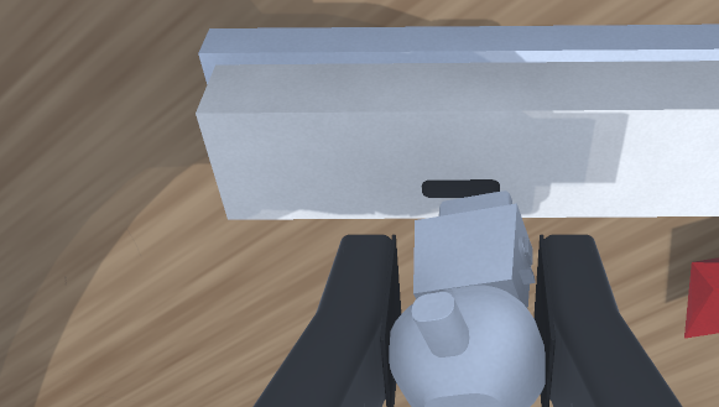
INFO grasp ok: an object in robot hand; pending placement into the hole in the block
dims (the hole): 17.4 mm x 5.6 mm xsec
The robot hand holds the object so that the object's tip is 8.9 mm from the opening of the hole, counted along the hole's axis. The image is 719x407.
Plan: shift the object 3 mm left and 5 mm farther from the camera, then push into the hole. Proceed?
No. Swing the object's rear end 2.5° right, pivoting on its tip. Turn it 15.4° clockwise, as seen from its rear end. Then make that move, and push it straight in.
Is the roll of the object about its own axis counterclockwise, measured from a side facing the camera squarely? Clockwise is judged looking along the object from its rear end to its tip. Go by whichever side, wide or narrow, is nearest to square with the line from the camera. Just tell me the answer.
Yes
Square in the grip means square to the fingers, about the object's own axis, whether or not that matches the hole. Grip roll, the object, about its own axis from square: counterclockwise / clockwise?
Counterclockwise
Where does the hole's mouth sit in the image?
[460, 188]
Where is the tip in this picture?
[476, 201]
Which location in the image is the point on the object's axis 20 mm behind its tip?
[472, 276]
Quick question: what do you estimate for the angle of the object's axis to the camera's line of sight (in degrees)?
45.7
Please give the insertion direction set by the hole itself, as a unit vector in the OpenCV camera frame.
[0.00, -0.65, 0.76]
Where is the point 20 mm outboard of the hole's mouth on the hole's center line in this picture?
[460, 258]
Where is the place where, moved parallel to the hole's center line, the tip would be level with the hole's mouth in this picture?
[475, 172]
